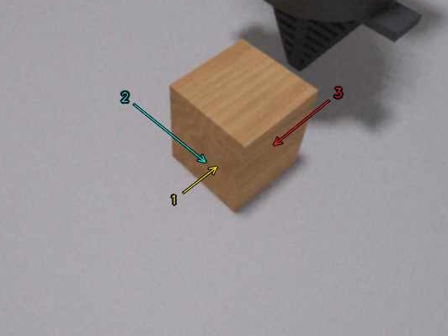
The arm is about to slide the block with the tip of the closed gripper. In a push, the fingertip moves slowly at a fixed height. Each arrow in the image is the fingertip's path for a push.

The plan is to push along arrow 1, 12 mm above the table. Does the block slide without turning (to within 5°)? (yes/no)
yes
